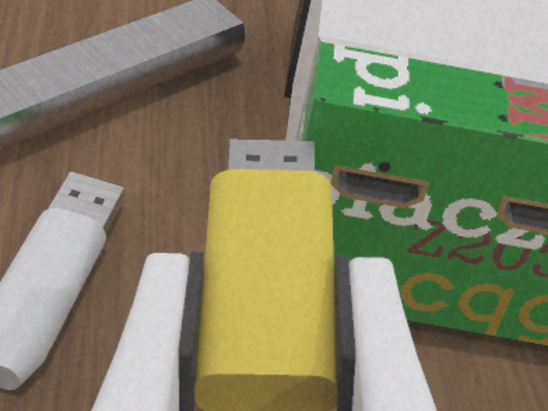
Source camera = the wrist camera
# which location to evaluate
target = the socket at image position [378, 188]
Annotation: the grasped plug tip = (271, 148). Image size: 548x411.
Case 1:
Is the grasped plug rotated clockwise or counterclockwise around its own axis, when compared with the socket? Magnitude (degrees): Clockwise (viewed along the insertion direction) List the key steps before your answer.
Across its tip, its midline runs from (230, 147) to (313, 149)
Matched to the socket, that would run from (230, 143) to (312, 152)
So it's rolled about 8° counterclockwise
So: Counterclockwise, 8°

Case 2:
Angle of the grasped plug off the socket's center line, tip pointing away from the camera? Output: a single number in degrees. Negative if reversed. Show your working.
Tip at (271, 148)
30 mm back along its center line: (268, 301)
If it were straight, that would be at (251, 287)
The difference has a component of 13.3 px away from the camera
At about 4.6 px/mm, that's 13.3 / 4.6 = 2.9 mm
Its rear end leans asin(2.9 / 30) = 6° that way, so its tip points towards the camera
So: -6

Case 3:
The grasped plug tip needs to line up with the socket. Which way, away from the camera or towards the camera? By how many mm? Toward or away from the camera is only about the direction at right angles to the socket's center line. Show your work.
Tip at (271, 148), socket at (378, 188)
Gap along the axis ≈ 2.2 mm
Pushed straight in, it lands at (273, 139)
Its miss has a component of 39.3 px towards the camera
Scale that way ≈ 4.31 px/mm
Offset = 39.3 / 4.31 = 9.1 mm
So: Away, 9.1 mm
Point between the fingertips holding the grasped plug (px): (268, 285)
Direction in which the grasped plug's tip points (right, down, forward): [0.01, -0.64, 0.77]
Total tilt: 7°
